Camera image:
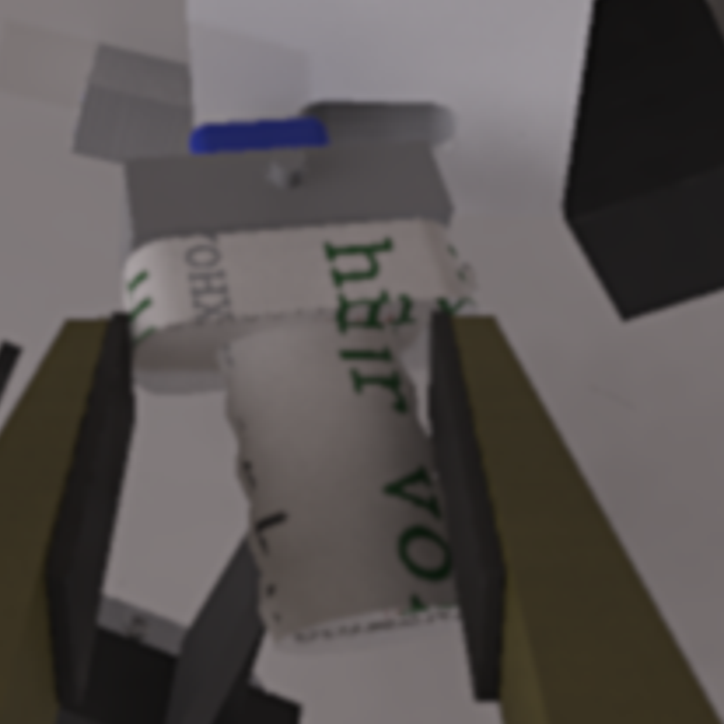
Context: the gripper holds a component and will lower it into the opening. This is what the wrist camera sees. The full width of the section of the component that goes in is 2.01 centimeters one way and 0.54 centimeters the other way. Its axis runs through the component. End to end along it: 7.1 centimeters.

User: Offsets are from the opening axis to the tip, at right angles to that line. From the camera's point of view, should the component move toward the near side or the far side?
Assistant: Toward the far side.
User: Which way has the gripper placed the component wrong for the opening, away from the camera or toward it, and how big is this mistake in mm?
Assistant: Toward the camera, 1 mm.
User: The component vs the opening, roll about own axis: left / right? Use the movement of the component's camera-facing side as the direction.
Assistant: Right
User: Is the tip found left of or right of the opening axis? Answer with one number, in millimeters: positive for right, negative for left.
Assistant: -18
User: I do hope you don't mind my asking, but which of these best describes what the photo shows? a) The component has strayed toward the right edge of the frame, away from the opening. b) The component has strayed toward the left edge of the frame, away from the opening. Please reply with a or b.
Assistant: b
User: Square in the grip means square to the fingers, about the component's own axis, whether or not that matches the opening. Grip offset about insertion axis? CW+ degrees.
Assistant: +7°
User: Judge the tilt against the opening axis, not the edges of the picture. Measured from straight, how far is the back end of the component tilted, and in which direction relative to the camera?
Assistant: 7°, away from the camera
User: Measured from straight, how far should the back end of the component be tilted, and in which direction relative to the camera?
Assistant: 7°, toward the camera
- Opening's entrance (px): (378, 127)
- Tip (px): (257, 132)
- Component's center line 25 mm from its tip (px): (290, 269)
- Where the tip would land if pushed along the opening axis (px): (258, 114)
